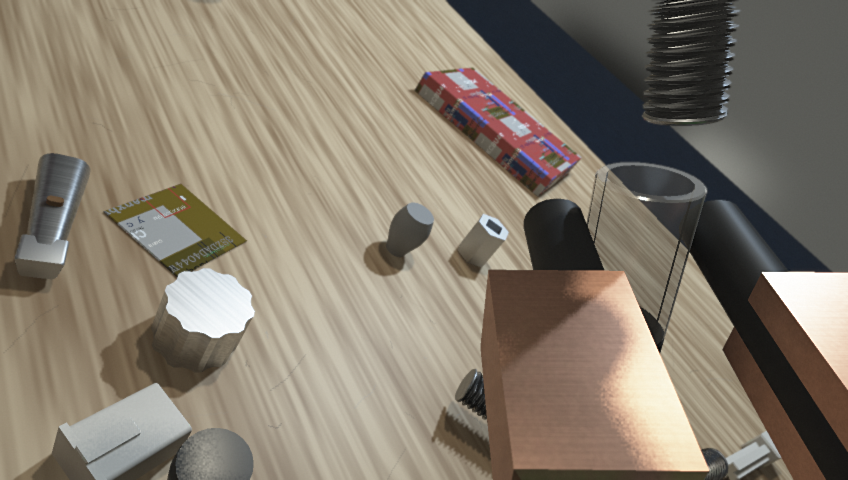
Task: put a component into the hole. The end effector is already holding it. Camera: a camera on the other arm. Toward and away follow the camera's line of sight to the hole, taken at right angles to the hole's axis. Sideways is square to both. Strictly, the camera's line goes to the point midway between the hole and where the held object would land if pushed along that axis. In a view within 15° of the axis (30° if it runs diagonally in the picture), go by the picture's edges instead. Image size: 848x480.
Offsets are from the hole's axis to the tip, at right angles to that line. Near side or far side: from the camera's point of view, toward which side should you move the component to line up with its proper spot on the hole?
Near side

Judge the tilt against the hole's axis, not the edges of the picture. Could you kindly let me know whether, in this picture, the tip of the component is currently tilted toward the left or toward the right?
The tip is tilted toward the right.

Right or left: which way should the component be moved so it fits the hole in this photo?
left
